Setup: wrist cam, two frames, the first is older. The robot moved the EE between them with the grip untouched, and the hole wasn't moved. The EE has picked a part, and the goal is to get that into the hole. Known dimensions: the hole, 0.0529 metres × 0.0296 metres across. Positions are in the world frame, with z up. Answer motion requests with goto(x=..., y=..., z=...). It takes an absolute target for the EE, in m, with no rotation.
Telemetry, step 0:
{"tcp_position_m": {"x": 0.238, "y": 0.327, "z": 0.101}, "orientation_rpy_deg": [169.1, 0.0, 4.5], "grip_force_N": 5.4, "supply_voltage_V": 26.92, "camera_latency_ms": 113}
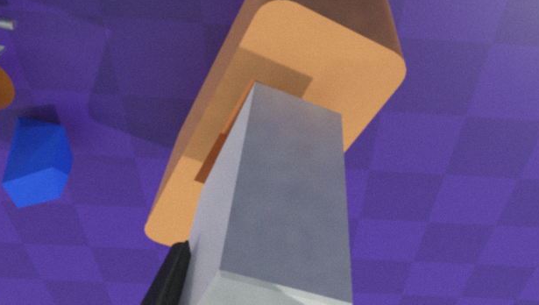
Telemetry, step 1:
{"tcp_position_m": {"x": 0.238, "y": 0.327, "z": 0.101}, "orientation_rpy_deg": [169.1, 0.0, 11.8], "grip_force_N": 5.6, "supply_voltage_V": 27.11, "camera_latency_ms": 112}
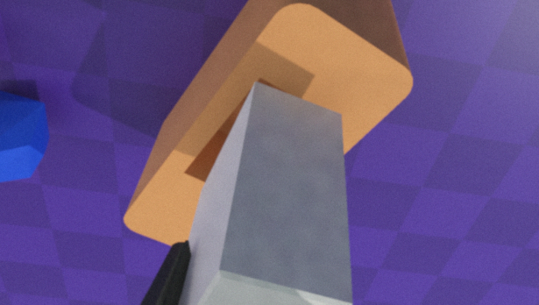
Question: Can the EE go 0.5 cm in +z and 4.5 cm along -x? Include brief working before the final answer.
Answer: Now at {"x": 0.238, "y": 0.327, "z": 0.101}
Move by {"x": -0.045, "y": 0.000, "z": 0.005}
x: 0.238 - 0.045 = 0.193
y: 0.327 + 0.000 = 0.327
z: 0.101 + 0.005 = 0.106
Answer: goto(x=0.193, y=0.327, z=0.106)
